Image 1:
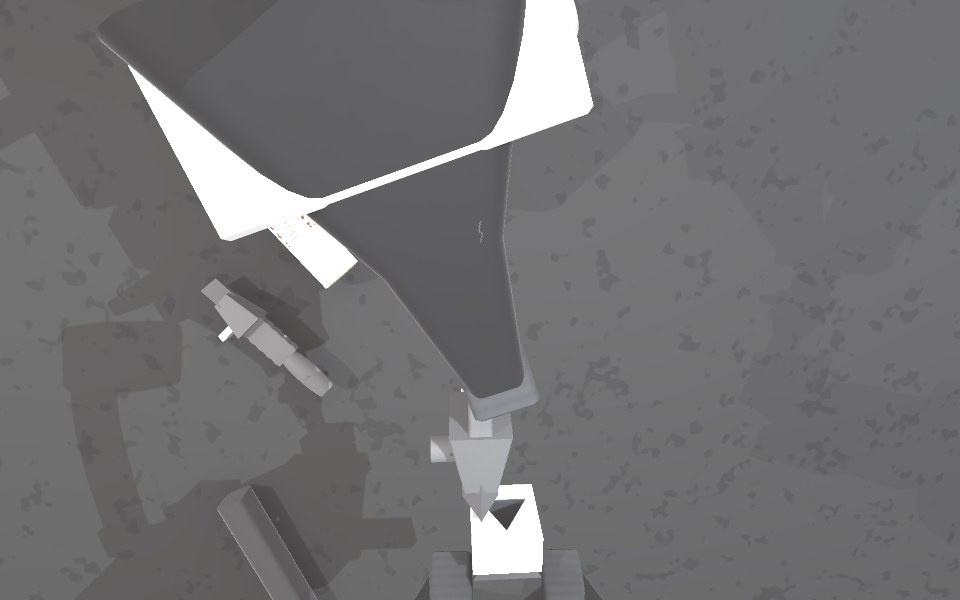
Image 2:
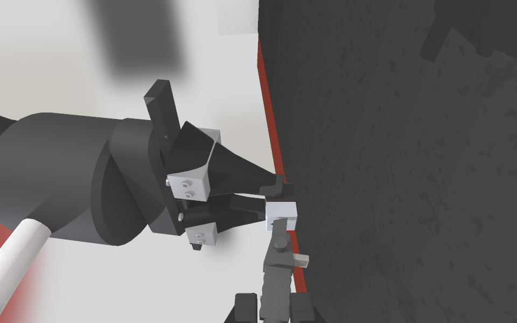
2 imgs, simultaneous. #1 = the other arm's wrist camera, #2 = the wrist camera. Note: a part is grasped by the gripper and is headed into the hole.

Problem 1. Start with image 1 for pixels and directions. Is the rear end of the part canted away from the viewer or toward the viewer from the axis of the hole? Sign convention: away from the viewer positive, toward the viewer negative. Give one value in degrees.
-8

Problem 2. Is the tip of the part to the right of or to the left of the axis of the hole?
Left

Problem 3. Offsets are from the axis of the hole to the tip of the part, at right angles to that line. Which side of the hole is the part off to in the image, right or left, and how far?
Left, 5.0 mm

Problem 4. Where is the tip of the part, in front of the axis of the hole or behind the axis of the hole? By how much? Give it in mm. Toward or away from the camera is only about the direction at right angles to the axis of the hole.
0.2 mm in front

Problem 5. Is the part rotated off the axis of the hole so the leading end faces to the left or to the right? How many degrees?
0 degrees
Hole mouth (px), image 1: [504, 509]
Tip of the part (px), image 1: [480, 504]
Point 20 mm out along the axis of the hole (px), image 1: [504, 430]
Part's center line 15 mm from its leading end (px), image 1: [480, 453]
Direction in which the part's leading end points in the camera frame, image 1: [0.01, 0.88, 0.47]
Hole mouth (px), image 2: [281, 224]
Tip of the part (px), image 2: [282, 221]
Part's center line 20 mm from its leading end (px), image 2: [279, 258]
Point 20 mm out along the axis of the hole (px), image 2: [284, 260]
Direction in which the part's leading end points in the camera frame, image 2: [0.14, -0.71, 0.69]
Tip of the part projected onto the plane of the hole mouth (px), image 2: [282, 218]
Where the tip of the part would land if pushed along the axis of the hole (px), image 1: [480, 509]
